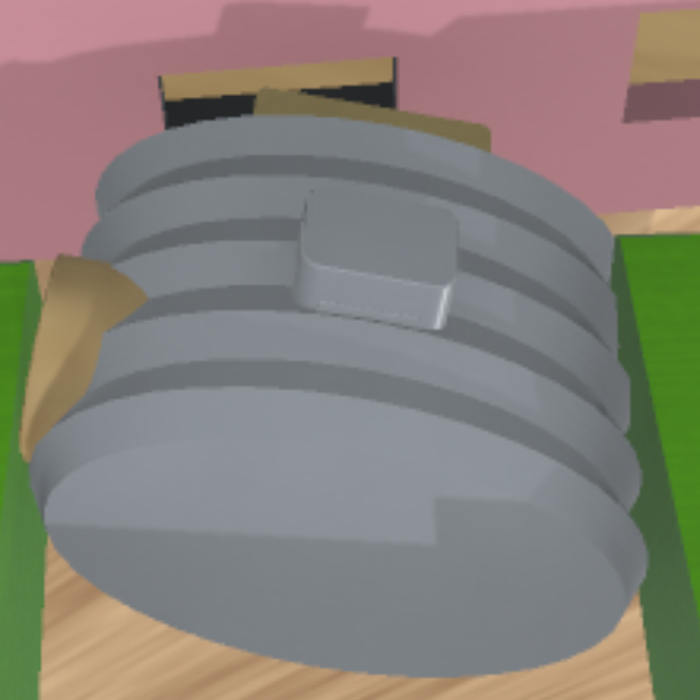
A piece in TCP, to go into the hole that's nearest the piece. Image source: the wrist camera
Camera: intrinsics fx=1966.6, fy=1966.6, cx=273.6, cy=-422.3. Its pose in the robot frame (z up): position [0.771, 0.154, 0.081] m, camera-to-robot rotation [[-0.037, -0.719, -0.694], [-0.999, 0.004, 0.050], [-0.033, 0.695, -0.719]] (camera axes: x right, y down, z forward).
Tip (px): [365, 146]
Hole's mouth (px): [279, 98]
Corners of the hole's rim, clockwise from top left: [157, 75], [397, 56], [396, 120], [166, 139]
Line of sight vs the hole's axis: 58.7 deg
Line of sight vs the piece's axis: 43.3 deg
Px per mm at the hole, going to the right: 16.2
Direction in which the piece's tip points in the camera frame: [0.10, -0.46, 0.89]
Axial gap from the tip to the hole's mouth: 3.5 mm
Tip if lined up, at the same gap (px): [283, 150]
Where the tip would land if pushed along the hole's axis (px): [359, 95]
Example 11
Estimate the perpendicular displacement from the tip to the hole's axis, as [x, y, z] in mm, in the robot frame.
[0.4, 4.9, 0.5]
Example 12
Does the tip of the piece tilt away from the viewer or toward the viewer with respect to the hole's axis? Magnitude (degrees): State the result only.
Away, 17.3 deg
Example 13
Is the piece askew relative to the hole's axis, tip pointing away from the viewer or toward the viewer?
Away
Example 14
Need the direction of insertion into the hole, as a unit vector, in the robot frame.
[0.00, 0.10, -0.99]
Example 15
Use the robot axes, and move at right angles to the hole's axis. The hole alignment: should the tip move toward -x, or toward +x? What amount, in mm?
+x, 0.4 mm
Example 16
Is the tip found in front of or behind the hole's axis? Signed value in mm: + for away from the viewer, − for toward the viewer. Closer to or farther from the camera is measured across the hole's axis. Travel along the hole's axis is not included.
0.5
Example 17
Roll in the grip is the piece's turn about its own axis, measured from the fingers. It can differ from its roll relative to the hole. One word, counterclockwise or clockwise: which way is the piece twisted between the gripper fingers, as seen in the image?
clockwise
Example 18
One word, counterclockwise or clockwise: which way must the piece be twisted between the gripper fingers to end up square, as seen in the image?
counterclockwise
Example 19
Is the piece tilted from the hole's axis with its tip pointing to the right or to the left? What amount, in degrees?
Right, 8.2 deg
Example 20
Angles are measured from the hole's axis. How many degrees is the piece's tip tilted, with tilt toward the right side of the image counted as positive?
8.2°
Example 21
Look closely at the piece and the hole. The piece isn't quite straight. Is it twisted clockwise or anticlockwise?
clockwise
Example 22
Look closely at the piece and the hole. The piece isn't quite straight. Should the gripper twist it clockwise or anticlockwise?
anticlockwise
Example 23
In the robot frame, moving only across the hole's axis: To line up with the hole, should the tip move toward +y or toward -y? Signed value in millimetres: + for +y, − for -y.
4.9
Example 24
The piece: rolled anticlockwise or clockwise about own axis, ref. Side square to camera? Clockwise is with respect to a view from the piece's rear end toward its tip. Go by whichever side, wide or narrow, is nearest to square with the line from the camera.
Clockwise
